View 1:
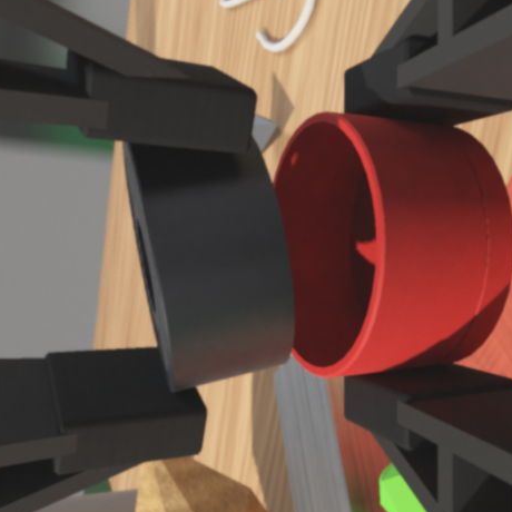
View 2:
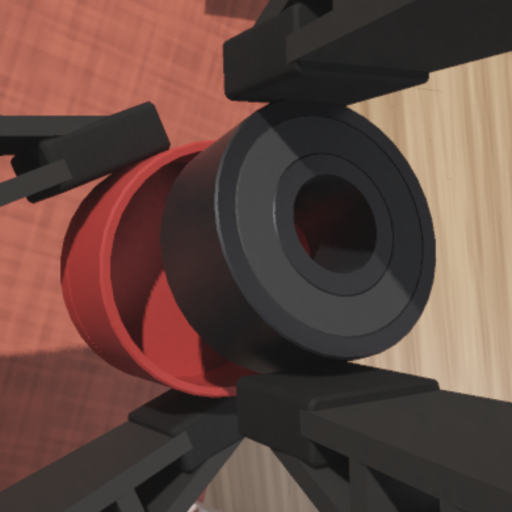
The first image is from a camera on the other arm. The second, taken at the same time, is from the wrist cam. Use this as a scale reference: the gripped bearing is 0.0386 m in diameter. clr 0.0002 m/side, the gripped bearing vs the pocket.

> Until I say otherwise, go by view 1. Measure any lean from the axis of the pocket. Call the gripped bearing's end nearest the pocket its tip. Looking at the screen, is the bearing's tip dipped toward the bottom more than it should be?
No
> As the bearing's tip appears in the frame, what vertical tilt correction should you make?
Tip tilted down
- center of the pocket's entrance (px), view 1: (314, 244)
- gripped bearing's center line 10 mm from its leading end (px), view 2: (308, 236)
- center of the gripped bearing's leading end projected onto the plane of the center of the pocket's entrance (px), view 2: (250, 254)
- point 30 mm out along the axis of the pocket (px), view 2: (325, 265)
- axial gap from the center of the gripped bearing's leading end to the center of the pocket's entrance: 8 mm
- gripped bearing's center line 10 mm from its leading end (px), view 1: (193, 257)
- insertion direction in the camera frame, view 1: [0.85, 0.00, 0.53]
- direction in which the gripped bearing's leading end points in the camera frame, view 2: [-0.55, 0.24, 0.80]
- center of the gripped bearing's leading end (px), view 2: (272, 253)
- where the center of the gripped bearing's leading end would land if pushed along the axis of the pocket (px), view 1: (301, 246)
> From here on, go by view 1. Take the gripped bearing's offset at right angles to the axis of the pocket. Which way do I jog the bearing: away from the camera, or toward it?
toward
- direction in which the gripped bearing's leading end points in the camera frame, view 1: [0.91, -0.17, 0.38]
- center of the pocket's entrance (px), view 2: (226, 268)
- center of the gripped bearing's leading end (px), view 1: (257, 246)
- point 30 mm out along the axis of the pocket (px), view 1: (115, 244)
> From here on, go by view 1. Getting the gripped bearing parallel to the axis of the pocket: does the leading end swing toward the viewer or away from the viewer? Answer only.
away
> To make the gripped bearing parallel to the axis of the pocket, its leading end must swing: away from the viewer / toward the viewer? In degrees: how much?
9° away
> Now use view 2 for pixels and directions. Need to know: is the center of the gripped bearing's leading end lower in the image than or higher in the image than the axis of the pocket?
higher
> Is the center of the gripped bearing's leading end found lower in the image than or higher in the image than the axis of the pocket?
higher
